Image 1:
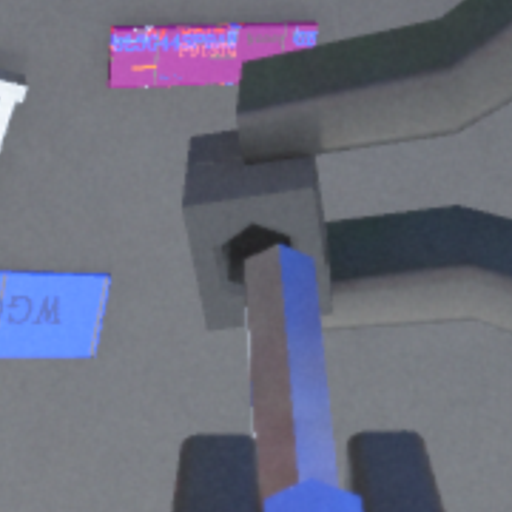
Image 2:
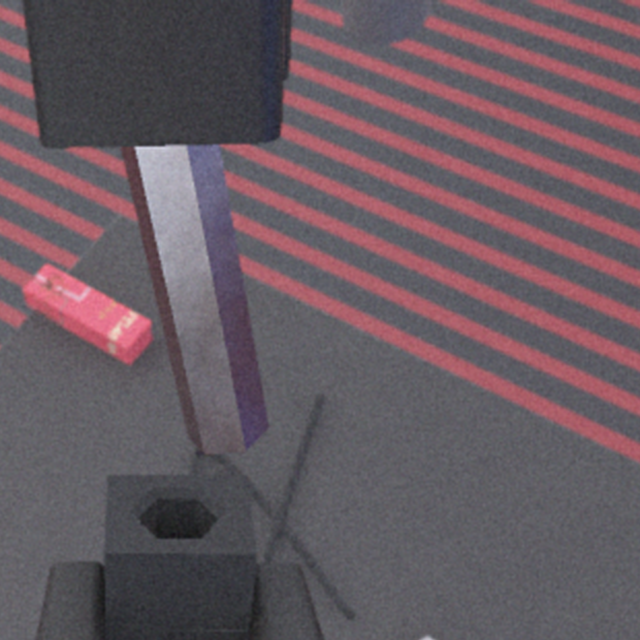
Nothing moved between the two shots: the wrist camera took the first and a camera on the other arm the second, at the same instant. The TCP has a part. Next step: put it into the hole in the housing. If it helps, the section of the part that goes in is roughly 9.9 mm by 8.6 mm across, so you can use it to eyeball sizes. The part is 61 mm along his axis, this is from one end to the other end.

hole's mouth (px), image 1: x=258, y=261
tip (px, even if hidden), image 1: x=278, y=271
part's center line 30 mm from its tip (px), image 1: x=293, y=450
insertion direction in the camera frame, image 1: [0.05, -0.55, 0.83]
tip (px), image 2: x=229, y=436
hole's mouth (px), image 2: x=178, y=512
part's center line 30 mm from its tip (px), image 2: x=180, y=200
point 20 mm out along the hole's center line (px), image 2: x=183, y=379
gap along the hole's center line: 14.1 mm
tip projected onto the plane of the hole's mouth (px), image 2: x=222, y=528
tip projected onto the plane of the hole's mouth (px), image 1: x=278, y=221

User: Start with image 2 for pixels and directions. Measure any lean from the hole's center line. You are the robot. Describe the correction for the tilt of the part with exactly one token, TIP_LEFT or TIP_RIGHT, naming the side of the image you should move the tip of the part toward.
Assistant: TIP_LEFT

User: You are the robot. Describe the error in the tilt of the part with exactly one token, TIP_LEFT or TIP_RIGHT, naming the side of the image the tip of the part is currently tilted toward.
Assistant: TIP_RIGHT

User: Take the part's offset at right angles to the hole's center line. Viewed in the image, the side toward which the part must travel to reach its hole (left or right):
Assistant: Left

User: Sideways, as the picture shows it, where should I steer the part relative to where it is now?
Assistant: Further left

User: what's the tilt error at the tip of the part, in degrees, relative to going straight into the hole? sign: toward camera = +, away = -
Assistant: -2°

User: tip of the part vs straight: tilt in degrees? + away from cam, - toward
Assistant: +2°

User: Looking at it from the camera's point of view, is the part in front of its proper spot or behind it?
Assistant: front

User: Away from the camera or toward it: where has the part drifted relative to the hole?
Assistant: Toward it

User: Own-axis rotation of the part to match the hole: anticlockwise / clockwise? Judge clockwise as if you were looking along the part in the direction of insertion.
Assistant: anticlockwise

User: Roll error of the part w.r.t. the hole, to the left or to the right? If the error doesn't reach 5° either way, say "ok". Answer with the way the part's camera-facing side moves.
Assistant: left

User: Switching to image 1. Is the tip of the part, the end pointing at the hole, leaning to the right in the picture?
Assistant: No

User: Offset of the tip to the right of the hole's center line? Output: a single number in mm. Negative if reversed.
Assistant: 2.6

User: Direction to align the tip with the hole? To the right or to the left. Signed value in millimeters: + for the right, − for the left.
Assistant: -2.6
